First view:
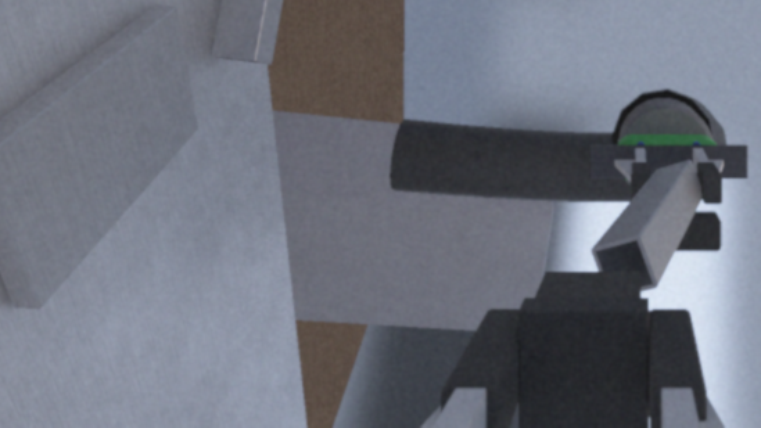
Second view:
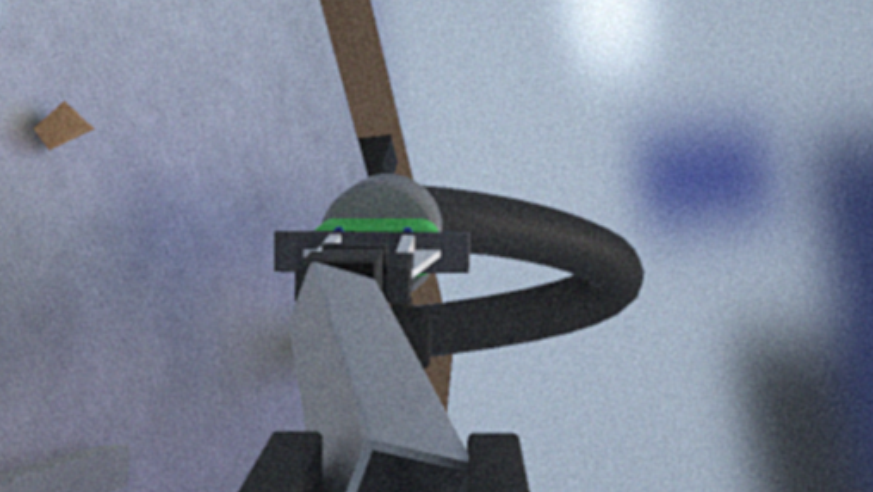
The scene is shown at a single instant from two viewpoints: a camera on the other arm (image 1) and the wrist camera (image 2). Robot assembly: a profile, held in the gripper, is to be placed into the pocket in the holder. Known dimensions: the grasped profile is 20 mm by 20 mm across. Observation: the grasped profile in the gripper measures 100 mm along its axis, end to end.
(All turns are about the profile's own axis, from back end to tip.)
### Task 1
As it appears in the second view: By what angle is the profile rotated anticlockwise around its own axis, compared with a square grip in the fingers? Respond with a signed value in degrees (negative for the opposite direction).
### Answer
-21
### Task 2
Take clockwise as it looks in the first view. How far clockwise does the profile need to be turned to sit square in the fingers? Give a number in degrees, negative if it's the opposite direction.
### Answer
21
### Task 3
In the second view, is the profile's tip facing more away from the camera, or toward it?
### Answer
away
